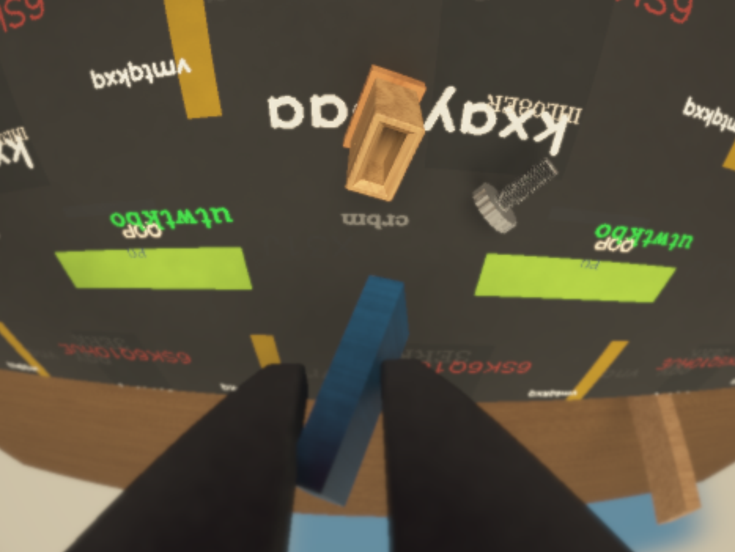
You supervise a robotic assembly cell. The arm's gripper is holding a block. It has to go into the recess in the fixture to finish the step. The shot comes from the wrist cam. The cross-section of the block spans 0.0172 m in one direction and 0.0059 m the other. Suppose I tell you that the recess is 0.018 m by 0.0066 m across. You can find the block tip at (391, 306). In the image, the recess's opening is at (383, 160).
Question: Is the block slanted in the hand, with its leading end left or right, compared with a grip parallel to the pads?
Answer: right
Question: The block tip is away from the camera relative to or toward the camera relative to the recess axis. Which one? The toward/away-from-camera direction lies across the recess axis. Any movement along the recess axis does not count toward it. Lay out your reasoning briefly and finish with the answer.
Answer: Leading end at (391, 306), recess at (383, 160)
Gap along the axis ≈ 51.3 mm
Pushed straight in, it lands at (387, 156)
Its miss has a component of 4.4 px toward the camera
Scale that way ≈ 3.16 px/mm
Offset = 4.4 / 3.16 = 1.4 mm
So: toward
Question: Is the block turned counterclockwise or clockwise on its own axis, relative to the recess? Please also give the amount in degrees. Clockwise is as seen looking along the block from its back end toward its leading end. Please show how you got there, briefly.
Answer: Across its leading end, its midline runs from (376, 302) to (407, 309)
Matched to the recess, that would run from (376, 298) to (405, 313)
So it's rolled about 25° counterclockwise
So: counterclockwise, 25°
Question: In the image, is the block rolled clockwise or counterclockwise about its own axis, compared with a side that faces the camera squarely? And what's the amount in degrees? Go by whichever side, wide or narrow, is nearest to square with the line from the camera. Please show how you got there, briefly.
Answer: Across its leading end, its midline runs from (376, 302) to (407, 309)
Square to the camera, that would run from (376, 300) to (406, 312)
So it's rolled about 16° counterclockwise
So: counterclockwise, 16°
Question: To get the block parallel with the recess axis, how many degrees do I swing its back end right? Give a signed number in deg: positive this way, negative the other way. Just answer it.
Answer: 19
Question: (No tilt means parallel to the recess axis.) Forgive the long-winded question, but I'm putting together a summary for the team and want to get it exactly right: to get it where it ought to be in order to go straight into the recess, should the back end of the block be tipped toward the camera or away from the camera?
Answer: Toward
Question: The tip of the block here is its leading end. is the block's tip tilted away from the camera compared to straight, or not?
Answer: no
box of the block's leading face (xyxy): [369, 274, 409, 333]
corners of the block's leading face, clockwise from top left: (369, 274), (404, 281), (409, 333), (381, 326)
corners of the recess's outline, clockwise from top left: (383, 129), (407, 137), (383, 189), (361, 183)
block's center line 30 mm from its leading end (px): (328, 466)
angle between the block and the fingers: 36°
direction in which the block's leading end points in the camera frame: [0.34, -0.82, 0.46]
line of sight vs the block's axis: 61°
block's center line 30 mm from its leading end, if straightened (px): (393, 471)
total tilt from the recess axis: 21°
